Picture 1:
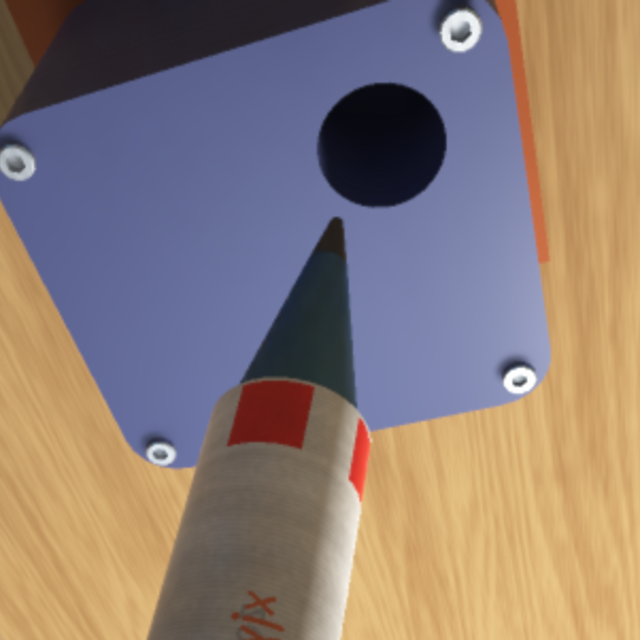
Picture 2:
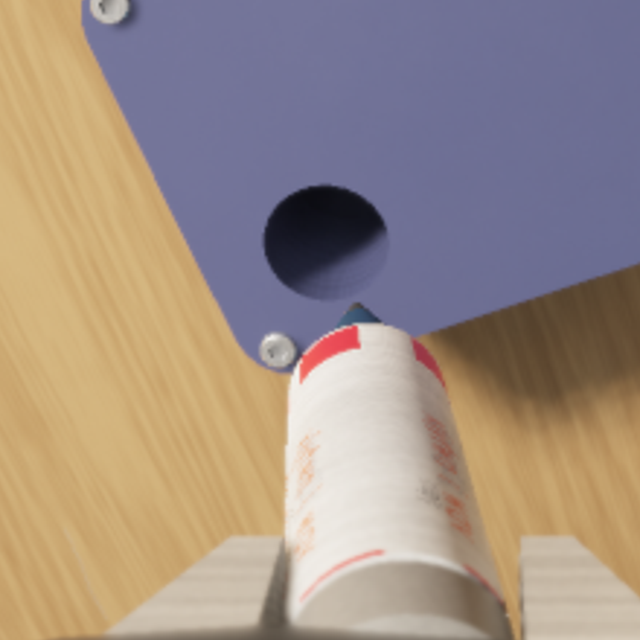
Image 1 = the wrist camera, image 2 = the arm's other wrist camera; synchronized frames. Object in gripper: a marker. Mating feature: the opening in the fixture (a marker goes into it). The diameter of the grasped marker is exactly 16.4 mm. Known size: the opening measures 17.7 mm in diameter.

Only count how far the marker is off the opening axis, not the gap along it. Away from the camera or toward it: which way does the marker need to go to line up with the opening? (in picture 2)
away
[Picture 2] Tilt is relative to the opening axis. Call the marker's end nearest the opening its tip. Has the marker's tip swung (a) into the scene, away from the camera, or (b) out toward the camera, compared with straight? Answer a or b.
a
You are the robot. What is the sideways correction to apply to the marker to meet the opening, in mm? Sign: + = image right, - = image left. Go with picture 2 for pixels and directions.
-5.7 mm
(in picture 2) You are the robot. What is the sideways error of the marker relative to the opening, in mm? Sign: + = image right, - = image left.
+5.7 mm
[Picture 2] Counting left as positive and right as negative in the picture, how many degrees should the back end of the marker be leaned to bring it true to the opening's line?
4°
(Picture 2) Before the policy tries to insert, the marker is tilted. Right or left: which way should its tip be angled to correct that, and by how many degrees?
Right, 4 degrees
